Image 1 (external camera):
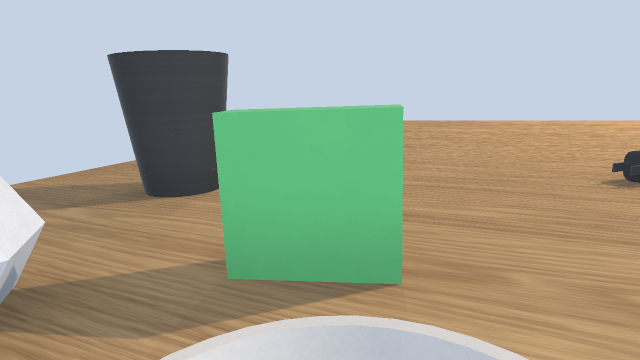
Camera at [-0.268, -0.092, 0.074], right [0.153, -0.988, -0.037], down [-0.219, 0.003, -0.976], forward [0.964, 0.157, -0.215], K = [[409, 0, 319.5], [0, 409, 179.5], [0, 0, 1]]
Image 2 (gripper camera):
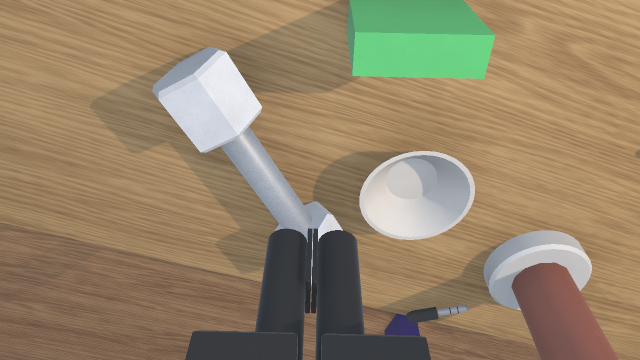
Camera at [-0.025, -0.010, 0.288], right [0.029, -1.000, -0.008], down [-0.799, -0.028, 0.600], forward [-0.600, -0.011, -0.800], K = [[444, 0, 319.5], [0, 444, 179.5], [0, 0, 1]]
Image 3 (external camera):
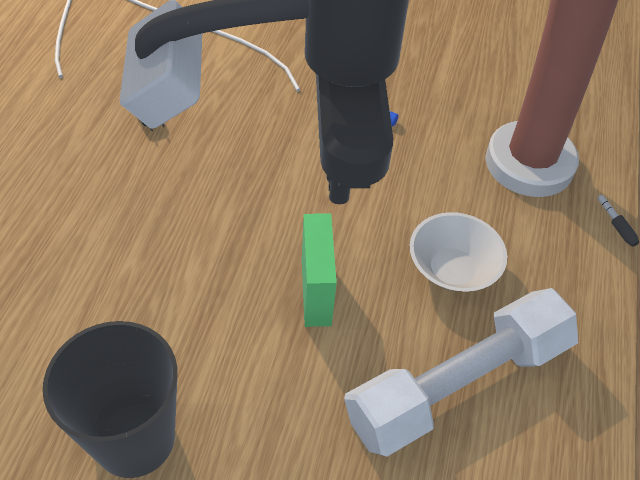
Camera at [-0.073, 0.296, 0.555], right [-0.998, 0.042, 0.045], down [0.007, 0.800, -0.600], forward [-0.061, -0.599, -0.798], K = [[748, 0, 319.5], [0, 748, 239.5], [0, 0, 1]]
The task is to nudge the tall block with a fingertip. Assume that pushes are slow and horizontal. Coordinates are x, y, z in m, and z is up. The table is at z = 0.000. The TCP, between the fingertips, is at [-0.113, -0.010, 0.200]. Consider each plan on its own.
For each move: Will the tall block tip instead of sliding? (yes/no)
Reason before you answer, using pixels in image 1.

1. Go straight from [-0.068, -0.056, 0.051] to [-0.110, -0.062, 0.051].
Center of mass: [313, 192]
Path: [312, 136] to [308, 148]
The push is 0.051 m up, and the edge of the base is 0.012 m past the center of mass.
Tipping takes table friction over about 0.2, and most tables have more.
Answer: yes

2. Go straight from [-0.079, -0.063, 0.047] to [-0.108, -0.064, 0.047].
Center of mass: [313, 192]
Path: [323, 147] to [314, 157]
The push is 0.047 m up, and the edge of the base is 0.012 m past the center of mass.
Tipping takes table friction over about 0.3, and most tables have more.
Answer: yes

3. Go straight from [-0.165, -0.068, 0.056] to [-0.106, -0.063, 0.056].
Center of mass: [313, 192]
Path: [291, 159] to [311, 134]
The push is 0.056 m up, and the edge of the base is 0.012 m past the center of mass.
Tipping takes table friction over about 0.2, and most tables have more.
Answer: yes
